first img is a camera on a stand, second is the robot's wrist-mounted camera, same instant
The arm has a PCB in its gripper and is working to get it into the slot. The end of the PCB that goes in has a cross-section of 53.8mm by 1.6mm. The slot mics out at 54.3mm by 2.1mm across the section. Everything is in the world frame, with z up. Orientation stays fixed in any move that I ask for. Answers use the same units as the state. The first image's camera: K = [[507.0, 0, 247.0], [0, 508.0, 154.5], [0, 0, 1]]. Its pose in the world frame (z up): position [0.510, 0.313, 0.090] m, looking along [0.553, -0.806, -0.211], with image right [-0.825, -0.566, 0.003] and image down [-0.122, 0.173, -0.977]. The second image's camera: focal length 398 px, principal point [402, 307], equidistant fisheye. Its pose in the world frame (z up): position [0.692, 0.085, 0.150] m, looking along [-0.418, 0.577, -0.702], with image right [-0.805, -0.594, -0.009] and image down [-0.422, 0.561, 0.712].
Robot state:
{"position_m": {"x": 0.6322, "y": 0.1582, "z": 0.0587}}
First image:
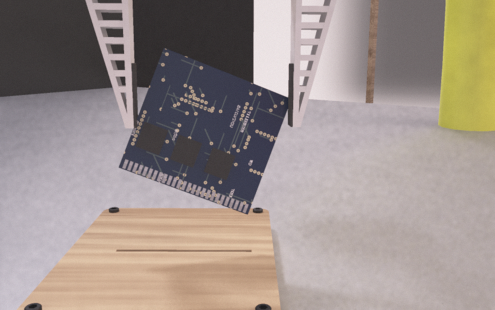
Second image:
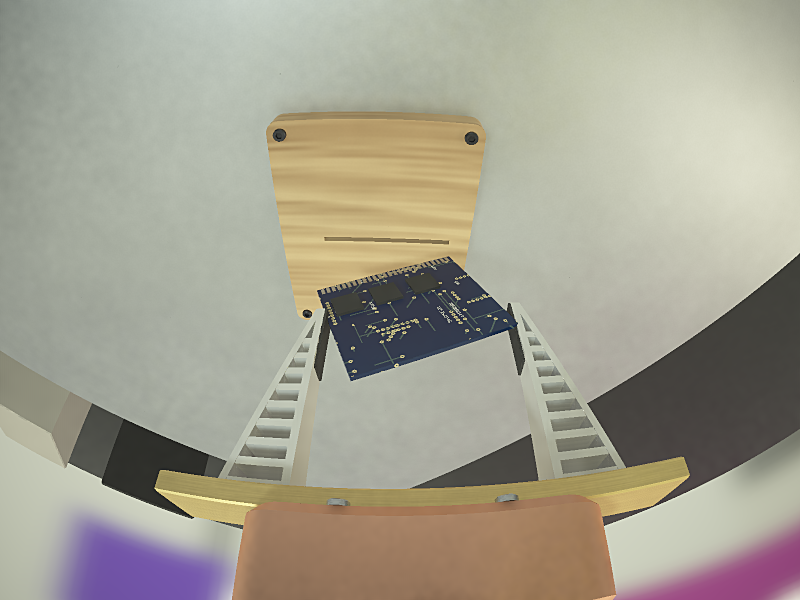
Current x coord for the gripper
0.6322 m

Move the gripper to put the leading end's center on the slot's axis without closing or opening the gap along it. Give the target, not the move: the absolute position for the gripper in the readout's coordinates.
{"x": 0.6318, "y": 0.1597, "z": 0.0587}

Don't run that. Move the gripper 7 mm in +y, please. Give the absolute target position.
{"x": 0.6322, "y": 0.1652, "z": 0.0587}
